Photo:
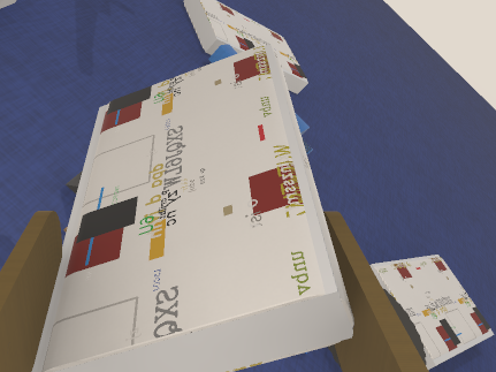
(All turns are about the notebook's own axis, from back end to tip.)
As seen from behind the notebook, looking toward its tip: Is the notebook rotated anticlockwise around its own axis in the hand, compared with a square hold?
yes
